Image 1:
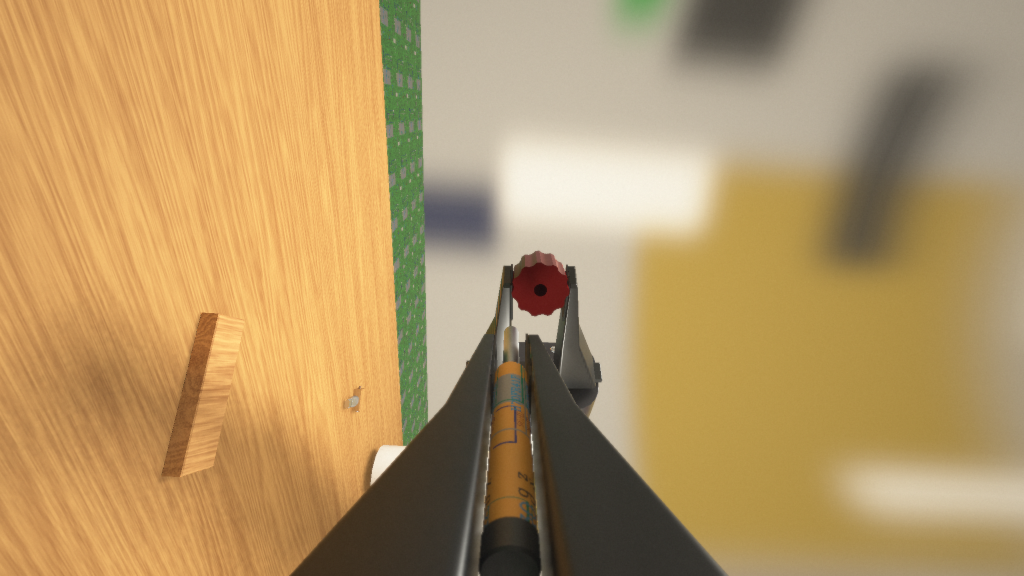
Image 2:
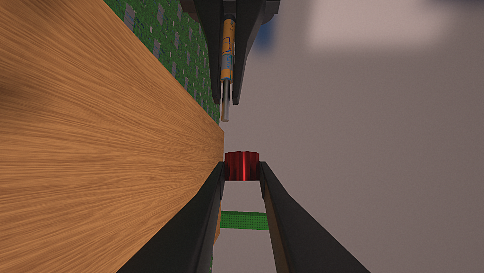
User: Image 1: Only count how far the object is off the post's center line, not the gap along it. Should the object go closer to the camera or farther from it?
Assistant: Farther

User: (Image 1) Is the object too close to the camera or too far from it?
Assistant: Too close

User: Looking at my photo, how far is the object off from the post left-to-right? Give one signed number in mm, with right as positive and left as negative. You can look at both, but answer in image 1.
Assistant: +16.5 mm

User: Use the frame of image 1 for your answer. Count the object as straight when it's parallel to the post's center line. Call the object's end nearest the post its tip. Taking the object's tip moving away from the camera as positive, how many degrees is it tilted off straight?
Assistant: 2.3°
